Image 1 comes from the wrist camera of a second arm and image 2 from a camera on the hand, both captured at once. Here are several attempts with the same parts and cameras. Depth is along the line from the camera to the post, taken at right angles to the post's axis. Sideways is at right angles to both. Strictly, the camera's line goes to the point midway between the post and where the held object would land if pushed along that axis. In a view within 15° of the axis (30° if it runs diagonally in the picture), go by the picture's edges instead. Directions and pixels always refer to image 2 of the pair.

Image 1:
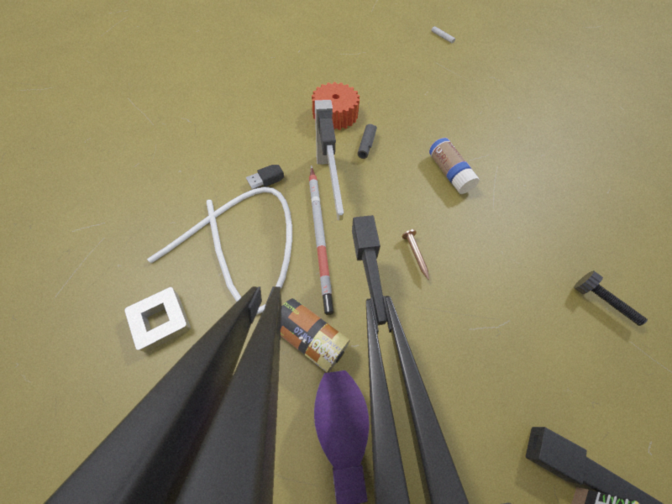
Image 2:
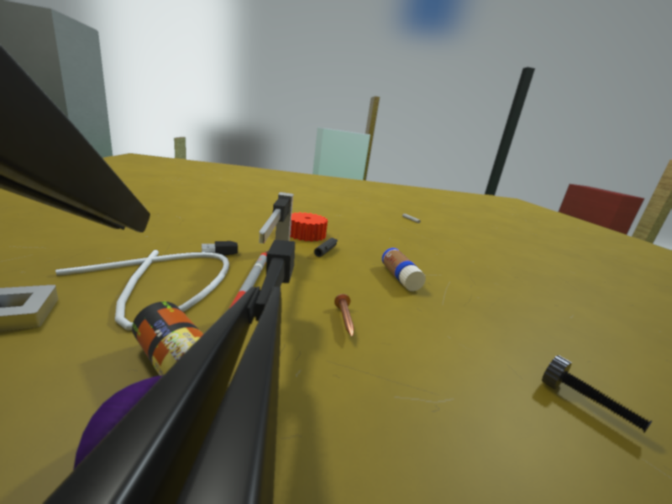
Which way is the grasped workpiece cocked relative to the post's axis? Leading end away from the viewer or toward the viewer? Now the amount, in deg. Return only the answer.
1° toward
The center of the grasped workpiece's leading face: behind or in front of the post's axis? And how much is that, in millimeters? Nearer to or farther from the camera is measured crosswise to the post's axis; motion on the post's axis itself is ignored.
2.1 mm behind
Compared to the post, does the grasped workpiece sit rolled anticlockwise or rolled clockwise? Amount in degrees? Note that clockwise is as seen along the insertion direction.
2° anticlockwise
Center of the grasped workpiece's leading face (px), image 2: (284, 253)
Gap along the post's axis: 0.4 mm

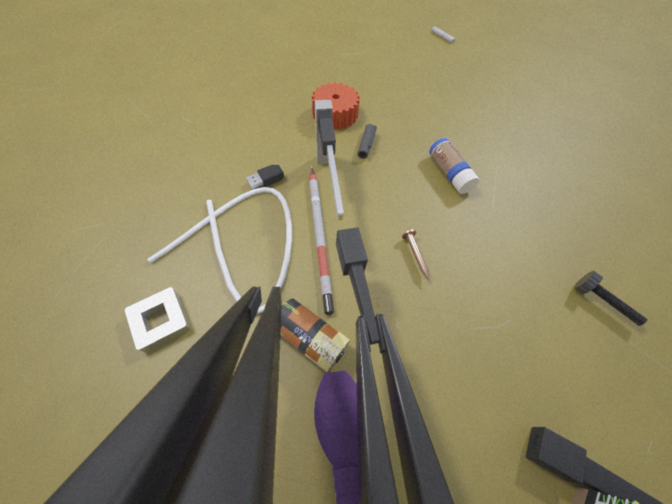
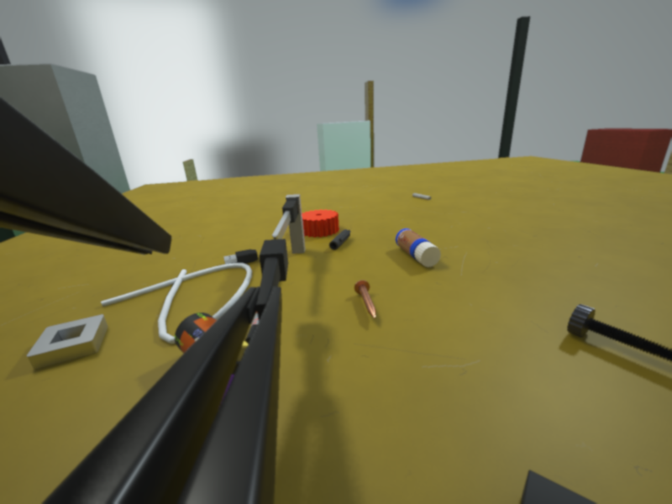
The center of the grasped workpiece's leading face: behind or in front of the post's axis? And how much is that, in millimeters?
1.9 mm behind
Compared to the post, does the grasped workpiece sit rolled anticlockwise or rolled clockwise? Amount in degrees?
1° clockwise
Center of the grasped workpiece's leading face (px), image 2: (276, 252)
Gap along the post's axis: 12.9 mm

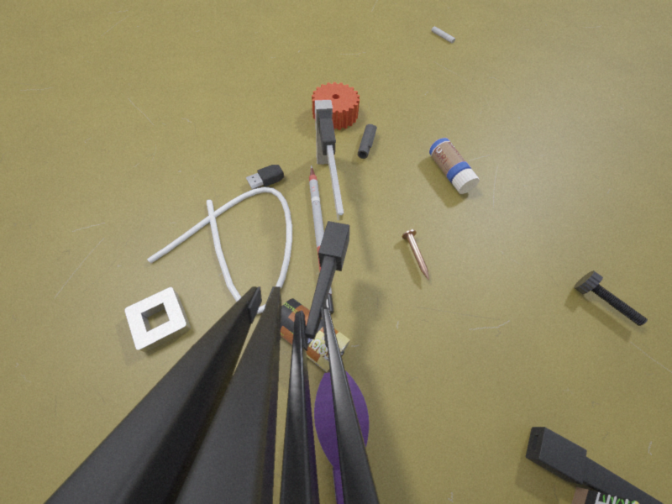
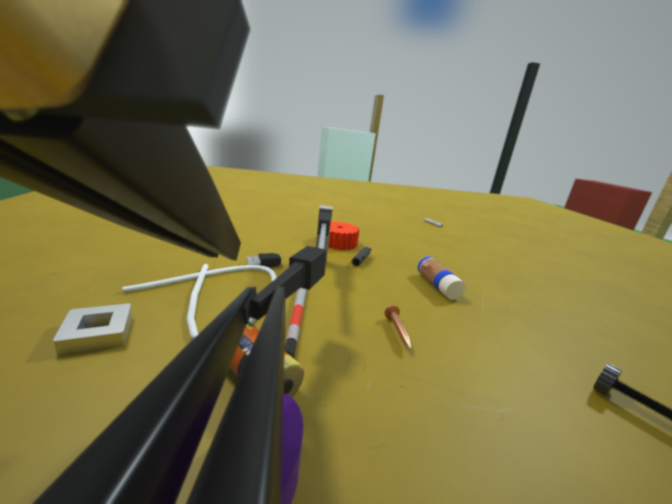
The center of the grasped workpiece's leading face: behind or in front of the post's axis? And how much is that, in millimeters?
0.5 mm in front
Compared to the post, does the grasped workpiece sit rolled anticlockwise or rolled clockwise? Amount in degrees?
4° anticlockwise
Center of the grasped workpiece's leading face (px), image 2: (315, 260)
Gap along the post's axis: 11.1 mm

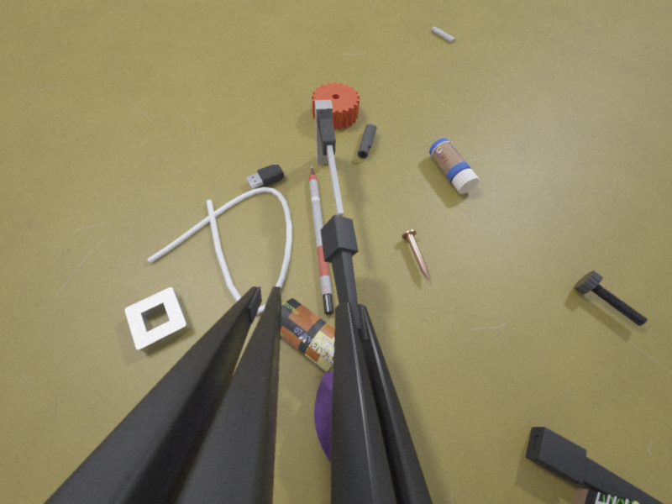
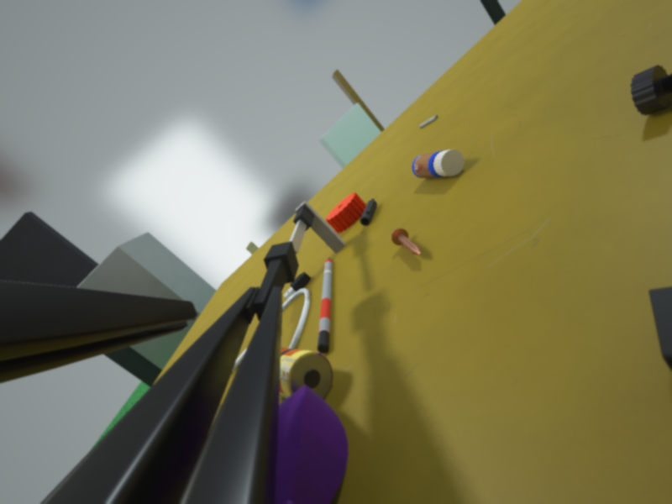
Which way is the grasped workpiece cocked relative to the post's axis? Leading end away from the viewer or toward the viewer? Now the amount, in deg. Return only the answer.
0°
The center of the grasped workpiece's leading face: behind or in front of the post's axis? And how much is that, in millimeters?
3.0 mm behind
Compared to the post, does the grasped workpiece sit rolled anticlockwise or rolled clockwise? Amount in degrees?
29° clockwise
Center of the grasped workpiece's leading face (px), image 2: (285, 255)
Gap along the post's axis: 6.5 mm
